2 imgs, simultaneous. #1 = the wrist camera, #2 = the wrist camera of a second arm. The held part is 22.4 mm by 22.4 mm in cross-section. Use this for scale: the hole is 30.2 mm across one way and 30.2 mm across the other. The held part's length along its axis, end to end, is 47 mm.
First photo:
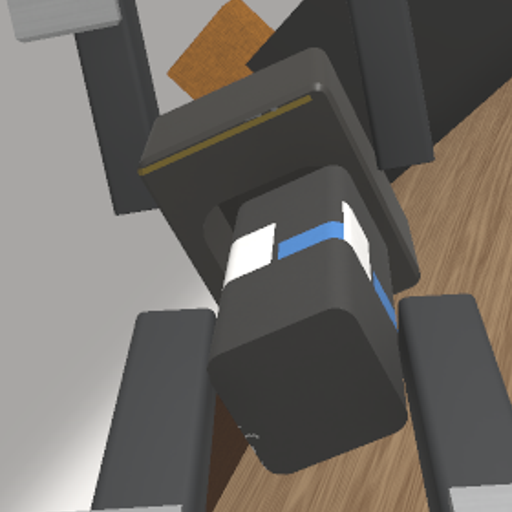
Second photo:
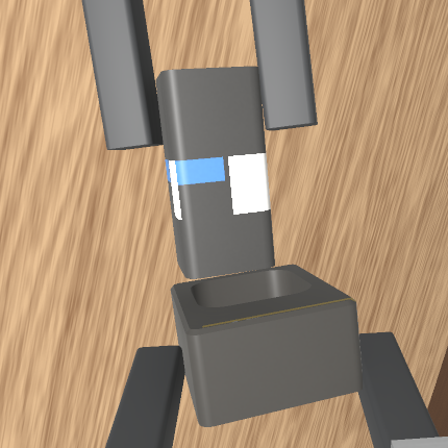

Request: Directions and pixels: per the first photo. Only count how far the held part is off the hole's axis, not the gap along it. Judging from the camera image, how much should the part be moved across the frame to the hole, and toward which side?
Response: 3.6 mm toward the left
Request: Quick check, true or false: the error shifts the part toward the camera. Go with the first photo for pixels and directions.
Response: True
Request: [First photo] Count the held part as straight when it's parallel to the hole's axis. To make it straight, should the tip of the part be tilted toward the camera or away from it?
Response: The tip should be tilted 1.6° toward the camera.
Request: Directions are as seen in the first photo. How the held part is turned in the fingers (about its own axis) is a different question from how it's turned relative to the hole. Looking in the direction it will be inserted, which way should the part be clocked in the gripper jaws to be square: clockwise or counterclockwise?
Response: Clockwise
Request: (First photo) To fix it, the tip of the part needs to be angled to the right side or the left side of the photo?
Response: It needs to be angled to the left side.
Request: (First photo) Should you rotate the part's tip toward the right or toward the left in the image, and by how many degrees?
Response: Toward the left, 2.0°
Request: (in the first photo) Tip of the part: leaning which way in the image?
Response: Right
